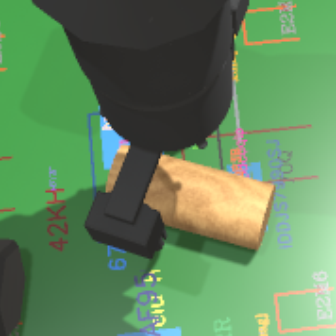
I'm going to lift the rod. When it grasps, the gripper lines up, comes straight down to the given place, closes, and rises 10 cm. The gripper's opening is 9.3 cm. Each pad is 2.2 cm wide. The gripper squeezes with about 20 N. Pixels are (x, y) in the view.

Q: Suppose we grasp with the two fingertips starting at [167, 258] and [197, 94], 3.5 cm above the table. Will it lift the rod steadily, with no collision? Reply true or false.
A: false
